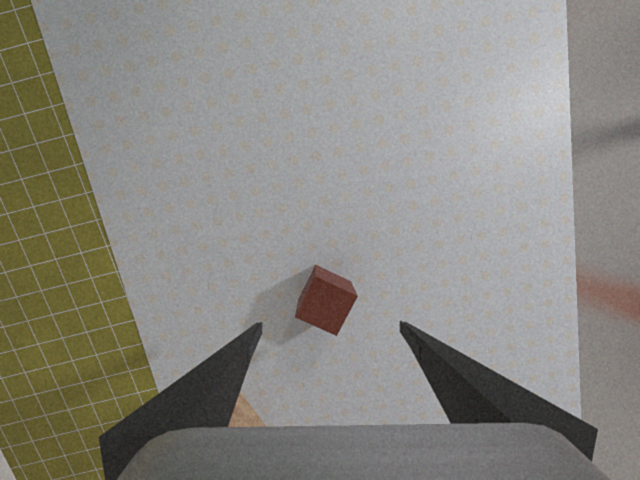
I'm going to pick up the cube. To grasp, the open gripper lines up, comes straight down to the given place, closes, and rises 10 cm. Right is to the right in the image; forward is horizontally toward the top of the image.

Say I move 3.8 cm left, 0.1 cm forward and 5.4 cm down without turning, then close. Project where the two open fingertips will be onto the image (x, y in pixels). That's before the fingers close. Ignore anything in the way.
(234, 295) and (336, 295)

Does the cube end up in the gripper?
No

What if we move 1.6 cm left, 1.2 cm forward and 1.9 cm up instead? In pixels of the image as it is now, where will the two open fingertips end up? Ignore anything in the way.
(227, 325) and (385, 324)

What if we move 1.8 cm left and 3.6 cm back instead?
(238, 376) and (370, 374)

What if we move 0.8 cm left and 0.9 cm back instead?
(250, 340) and (386, 339)

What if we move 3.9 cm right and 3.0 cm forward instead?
(320, 284) and (459, 283)

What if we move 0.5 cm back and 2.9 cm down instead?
(271, 314) and (386, 313)

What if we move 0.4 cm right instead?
(268, 327) and (405, 325)

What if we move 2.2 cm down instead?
(269, 312) and (389, 311)
